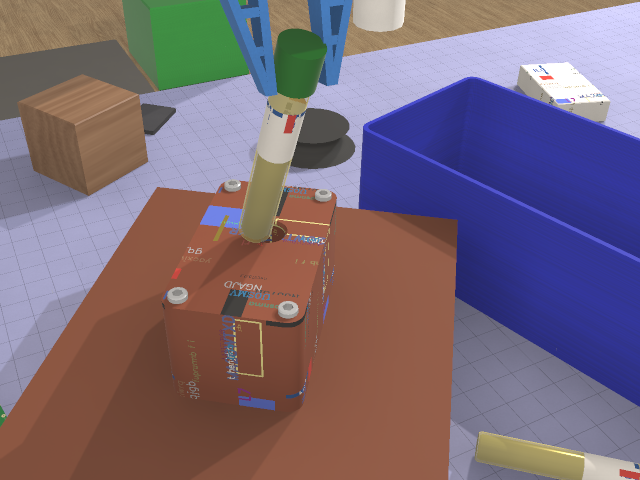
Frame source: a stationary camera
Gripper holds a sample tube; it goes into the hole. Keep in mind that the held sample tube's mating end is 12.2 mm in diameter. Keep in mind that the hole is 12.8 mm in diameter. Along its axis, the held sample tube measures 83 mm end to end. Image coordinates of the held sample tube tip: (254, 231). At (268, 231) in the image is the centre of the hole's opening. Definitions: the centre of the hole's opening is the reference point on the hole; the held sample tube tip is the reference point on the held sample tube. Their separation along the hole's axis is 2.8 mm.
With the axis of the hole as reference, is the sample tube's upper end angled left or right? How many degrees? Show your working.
Tip at (254, 231)
50 mm back along its center line: (280, 130)
If it were straight, that would be at (249, 107)
The difference has a component of 30.0 px right
At about 3.09 px/mm, that's 30.0 / 3.09 = 9.7 mm
Its upper end leans asin(9.7 / 50) = 11° that way, so its tip points left
Final answer: Right, 11 degrees
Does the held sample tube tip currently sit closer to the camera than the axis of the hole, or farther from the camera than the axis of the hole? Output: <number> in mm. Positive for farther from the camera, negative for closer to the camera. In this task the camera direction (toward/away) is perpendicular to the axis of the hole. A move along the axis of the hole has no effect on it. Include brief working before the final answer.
Tip at (254, 231), hole at (268, 231)
Gap along the axis ≈ 2.8 mm
Pushed straight in, it lands at (254, 237)
Its miss has a component of 5.6 px closer to the camera
Scale that way ≈ 1.57 px/mm
Offset = 5.6 / 1.57 = 3.6 mm
Final answer: -3.6
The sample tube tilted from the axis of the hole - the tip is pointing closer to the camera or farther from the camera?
Farther
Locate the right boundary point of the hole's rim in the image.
(285, 230)
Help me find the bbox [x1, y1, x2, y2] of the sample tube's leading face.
[239, 219, 268, 242]
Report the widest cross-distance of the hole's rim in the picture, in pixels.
34 px
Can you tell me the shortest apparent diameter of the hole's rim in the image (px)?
20 px
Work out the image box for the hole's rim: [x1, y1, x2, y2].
[251, 221, 285, 241]
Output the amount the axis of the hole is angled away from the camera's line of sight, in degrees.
54 degrees
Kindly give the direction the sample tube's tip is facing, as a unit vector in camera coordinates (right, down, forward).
[-0.23, 0.64, 0.74]
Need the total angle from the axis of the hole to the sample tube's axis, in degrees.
18 degrees
